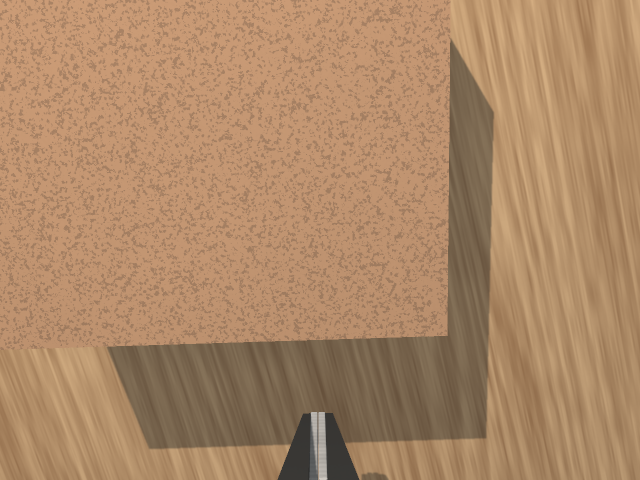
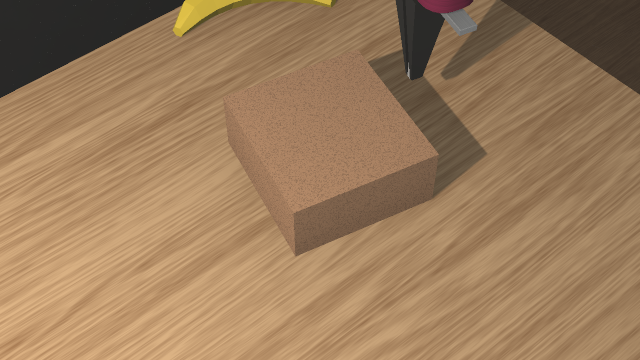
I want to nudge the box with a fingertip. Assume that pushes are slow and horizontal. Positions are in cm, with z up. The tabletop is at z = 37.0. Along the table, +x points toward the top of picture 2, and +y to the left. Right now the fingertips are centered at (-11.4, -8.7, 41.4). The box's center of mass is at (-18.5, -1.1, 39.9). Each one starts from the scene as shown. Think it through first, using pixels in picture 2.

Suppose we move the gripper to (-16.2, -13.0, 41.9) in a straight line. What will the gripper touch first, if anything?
Path of the gripper's tip: (414, 75) to (469, 111)
Height above the table: 4.4 cm to 4.9 cm
Nothing is in the way.
Answer: Nothing

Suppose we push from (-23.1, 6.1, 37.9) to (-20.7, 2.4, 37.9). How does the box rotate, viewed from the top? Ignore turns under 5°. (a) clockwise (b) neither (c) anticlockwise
Center of mass: (327, 148)
Path: (240, 206) to (286, 183)
The line of the push goes through the center of mass.
That leaves almost no lever to turn it.
Answer: b
